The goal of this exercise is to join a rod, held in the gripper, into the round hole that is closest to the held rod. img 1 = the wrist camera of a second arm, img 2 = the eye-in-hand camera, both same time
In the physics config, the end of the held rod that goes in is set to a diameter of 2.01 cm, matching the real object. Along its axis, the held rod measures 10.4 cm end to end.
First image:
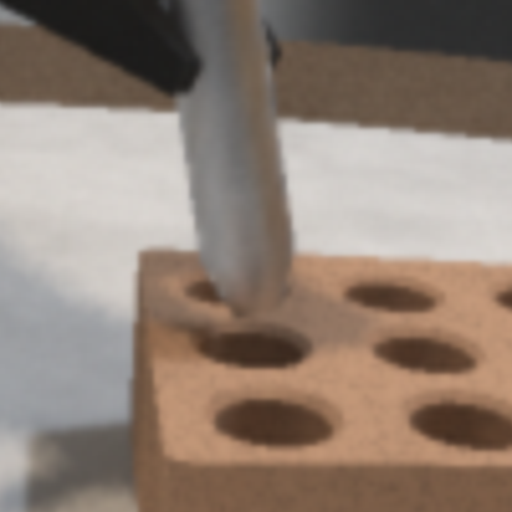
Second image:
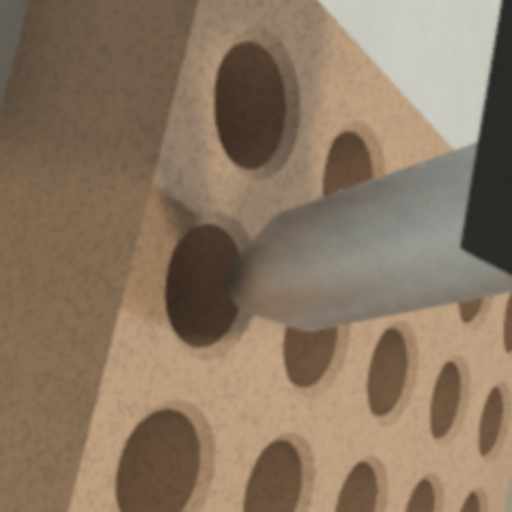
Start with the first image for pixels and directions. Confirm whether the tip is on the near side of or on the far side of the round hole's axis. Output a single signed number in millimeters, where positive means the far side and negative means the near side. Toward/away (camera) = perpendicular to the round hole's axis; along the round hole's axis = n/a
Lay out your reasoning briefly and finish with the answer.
The first image: tip at [255, 310], round hole at [251, 343]
The second image: tip at [249, 284], round hole at [214, 287]
Let g be the gap along the axis, d the offset away from the first image's camera, and s the offset to the right in the first image
s ≈ 0.3 mm
In the first image it looks 7.0 mm out along the axis: 0.92 g + 0.38 d = 7.0
In the second image it looks -1.0 mm across the axis (down is positive): -0.93 d + 0.38 s = -1.0
Solving: g = 7.1 mm, d = 1.2 mm
So: 1.2

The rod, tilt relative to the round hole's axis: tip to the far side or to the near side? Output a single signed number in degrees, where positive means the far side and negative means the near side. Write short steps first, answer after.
If it were straight, the rod would be seen about 69° from end-on
It's seen about 80° from end-on
Its back end leans 80 - 69 = 11° to the far side, so its tip points to the near side
So: -11

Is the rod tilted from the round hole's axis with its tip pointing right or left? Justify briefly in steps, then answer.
Tip at [255, 310]
50 mm back along its center line: [222, 74]
If it were straight, that would be at [277, 77]
The difference has a component of 56.1 px left
At about 4.97 px/mm, that's 56.1 / 4.97 = 11.3 mm
Its back end leans asin(11.3 / 50) = 13° that way, so its tip points right
So: right
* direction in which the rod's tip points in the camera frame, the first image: [0.13, 0.95, 0.29]
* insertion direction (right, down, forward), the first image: [-0.10, 0.88, 0.46]
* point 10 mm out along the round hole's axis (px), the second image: [259, 291]
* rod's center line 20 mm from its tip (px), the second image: [341, 259]
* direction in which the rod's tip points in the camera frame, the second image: [-0.61, 0.11, 0.79]
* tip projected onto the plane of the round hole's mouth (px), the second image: [217, 282]
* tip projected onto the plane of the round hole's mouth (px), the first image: [253, 341]

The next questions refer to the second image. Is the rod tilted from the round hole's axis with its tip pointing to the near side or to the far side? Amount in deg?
8 degrees to the far side

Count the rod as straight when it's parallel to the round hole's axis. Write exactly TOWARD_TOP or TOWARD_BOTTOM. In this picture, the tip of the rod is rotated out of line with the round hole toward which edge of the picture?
TOWARD_BOTTOM

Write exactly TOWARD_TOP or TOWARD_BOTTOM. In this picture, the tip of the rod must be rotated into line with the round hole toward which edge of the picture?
TOWARD_TOP
